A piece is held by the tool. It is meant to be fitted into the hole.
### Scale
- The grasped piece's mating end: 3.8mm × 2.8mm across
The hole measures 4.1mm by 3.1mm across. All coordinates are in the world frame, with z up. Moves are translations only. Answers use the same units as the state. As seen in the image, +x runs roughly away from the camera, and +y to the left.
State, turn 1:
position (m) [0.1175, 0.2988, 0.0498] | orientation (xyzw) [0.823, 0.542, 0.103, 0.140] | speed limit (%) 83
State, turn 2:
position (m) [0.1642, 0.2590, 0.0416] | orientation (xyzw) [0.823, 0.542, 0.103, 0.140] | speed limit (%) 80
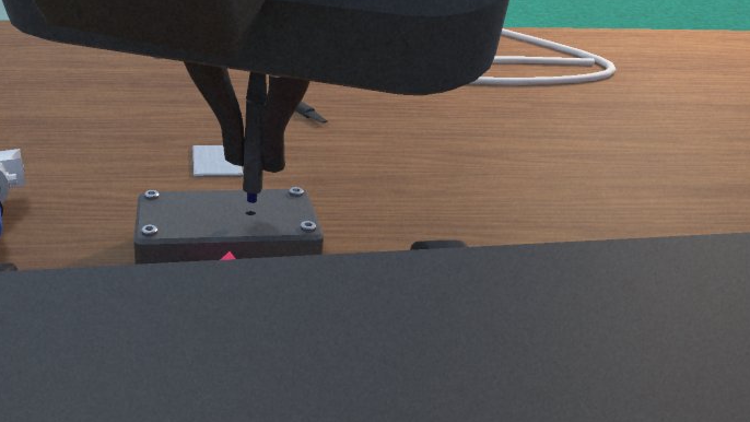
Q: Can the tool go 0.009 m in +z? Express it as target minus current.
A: [0.0000, 0.0000, 0.0090]
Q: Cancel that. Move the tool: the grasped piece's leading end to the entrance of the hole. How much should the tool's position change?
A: [0.0033, 0.0000, -0.0072]
